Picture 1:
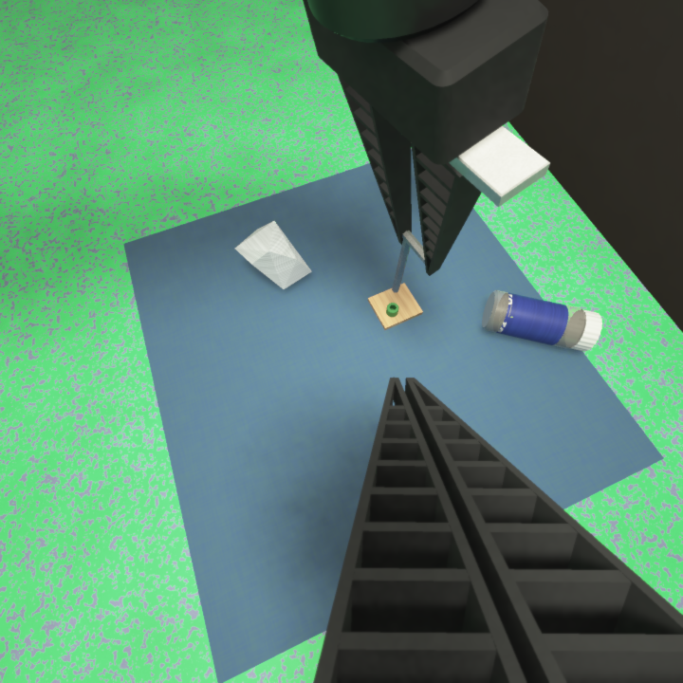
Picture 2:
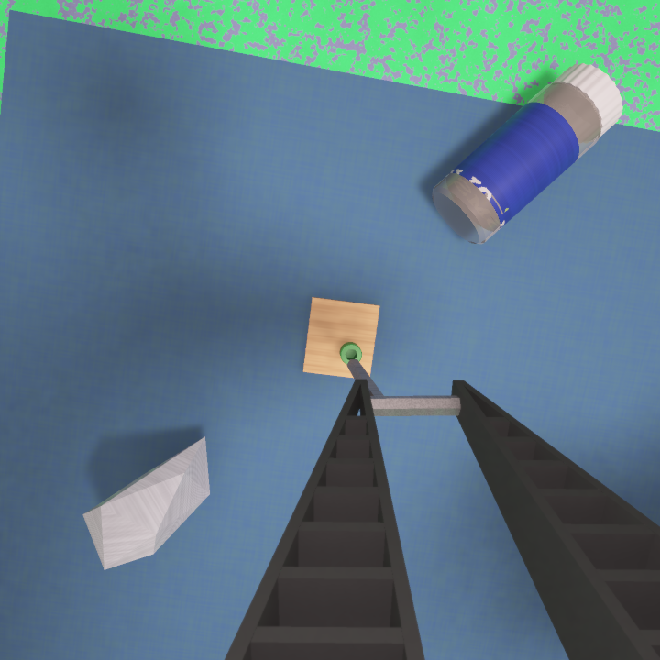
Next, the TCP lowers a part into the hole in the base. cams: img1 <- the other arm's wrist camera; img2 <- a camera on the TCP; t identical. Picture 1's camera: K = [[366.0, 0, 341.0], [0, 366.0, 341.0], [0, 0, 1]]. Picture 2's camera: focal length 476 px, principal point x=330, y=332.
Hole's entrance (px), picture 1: x=392, y=307
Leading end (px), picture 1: x=395, y=289
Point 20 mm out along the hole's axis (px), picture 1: x=395, y=296
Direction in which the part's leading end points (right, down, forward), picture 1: [0.01, 0.38, 0.93]
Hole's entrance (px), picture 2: x=351, y=354
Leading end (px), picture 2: x=353, y=365
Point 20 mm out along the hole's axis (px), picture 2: x=354, y=361
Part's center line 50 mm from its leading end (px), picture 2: x=370, y=391
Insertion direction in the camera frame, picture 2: [-0.03, -0.11, 0.99]
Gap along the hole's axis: 28.5 mm
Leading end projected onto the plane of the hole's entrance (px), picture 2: x=349, y=355
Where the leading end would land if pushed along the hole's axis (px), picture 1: x=392, y=306

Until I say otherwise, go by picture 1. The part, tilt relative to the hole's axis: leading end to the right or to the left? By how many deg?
Left, 1 degree

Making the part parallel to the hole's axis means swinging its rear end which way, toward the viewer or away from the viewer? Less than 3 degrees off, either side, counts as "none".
none

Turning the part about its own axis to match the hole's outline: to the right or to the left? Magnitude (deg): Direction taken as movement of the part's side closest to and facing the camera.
Left, 7 degrees
